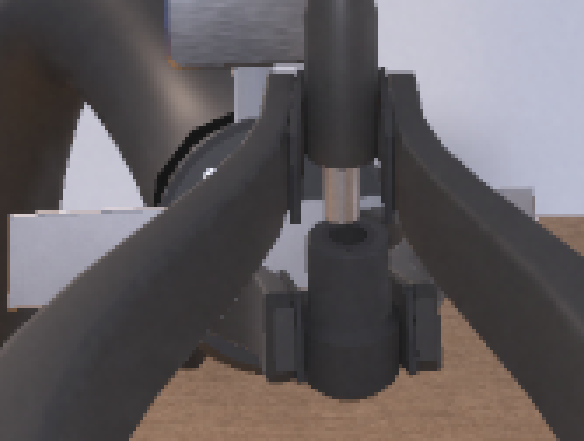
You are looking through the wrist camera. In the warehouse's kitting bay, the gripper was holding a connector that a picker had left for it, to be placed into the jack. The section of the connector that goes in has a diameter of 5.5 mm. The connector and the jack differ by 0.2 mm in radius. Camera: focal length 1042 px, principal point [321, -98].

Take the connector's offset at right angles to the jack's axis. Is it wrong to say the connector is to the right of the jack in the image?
Yes
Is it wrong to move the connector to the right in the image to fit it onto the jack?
No
